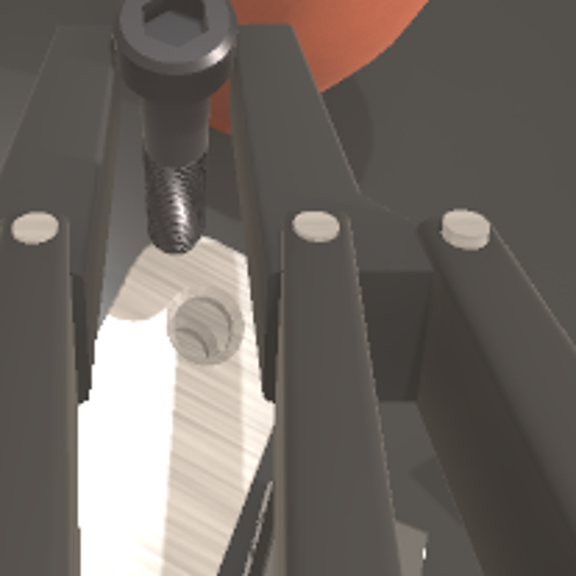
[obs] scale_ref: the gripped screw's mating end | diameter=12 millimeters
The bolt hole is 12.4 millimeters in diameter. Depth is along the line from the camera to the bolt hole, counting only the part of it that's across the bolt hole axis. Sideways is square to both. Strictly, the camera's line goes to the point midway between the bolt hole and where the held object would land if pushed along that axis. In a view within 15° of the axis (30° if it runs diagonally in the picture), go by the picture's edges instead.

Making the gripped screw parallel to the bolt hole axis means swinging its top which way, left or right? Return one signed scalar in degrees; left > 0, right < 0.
-11

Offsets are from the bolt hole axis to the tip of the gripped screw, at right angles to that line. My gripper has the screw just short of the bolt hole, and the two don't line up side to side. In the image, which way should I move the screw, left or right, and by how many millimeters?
Right, 14.9 mm

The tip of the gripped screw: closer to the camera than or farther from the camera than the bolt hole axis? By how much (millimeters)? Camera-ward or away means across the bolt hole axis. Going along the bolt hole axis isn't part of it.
farther, 12.9 mm

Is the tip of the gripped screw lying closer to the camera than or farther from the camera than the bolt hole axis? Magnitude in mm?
farther, 12.9 mm

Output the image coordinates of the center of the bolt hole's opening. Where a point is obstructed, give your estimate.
(205, 324)

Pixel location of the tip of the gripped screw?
(175, 229)

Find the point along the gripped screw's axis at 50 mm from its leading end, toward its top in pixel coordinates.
(175, 102)

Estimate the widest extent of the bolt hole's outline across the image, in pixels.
63 px

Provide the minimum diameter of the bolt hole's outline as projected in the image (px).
58 px

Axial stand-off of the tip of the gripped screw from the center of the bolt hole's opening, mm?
2.7 mm

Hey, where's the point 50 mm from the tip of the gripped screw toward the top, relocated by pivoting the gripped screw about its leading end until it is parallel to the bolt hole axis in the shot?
(226, 123)

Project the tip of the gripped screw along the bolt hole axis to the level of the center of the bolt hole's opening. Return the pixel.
(173, 234)
